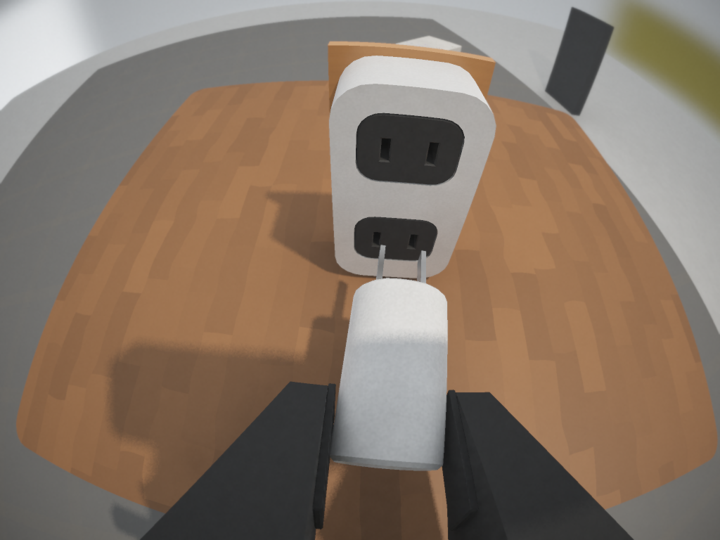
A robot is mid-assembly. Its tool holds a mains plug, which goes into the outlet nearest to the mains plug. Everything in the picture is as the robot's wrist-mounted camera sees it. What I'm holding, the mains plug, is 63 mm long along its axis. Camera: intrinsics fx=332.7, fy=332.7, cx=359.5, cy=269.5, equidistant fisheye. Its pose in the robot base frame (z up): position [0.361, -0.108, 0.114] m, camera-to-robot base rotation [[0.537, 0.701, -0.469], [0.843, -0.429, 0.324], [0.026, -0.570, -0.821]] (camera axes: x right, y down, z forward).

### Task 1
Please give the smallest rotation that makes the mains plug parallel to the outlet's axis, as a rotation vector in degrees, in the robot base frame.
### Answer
[0, 0, 4]
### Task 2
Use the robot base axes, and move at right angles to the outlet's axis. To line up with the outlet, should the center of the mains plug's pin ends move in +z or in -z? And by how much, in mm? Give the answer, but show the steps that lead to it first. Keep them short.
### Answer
Move right ≈ -2.3 mm, along [0.58, 0.81, 0.13]
Move away from the camera ≈ 6.1 mm, along [0.08, 0.11, -0.99]
z: -2.3 × 0.13 + 6.1 × -0.99 = -6.3 mm
=> -z, 6.3 mm
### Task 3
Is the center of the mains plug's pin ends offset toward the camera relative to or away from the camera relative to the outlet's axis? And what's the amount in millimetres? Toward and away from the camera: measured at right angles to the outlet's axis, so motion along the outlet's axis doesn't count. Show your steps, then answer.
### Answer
Tip at [402, 253], outlet at [394, 240]
Gap along the axis ≈ 10.3 mm
Pushed straight in, it lands at [401, 229]
Its miss has a component of 11.7 px toward the camera
Scale that way ≈ 1.92 px/mm
Offset = 11.7 / 1.92 = 6.1 mm
=> Toward, 6.1 mm
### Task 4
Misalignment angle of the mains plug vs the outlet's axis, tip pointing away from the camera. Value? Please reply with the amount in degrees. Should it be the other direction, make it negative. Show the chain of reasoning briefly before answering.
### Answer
If it were straight, the mains plug would be seen about 52° from end-on
It's seen about 52° from end-on
Its back end leans 52 - 52 = 0°
=> 0
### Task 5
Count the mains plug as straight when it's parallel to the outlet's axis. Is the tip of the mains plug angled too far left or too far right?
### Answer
Too far right
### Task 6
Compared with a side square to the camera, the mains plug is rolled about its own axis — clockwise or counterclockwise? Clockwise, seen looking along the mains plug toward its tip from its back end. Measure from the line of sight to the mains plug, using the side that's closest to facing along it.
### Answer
Clockwise
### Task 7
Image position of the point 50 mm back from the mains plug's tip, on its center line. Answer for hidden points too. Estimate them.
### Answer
[389, 415]
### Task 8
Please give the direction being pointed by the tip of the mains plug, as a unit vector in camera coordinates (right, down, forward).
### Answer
[0.12, -0.81, 0.57]
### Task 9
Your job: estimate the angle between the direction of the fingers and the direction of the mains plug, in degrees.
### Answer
26 degrees
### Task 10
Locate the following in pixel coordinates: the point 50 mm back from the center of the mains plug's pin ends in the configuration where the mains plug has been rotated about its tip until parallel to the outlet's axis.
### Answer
[403, 416]
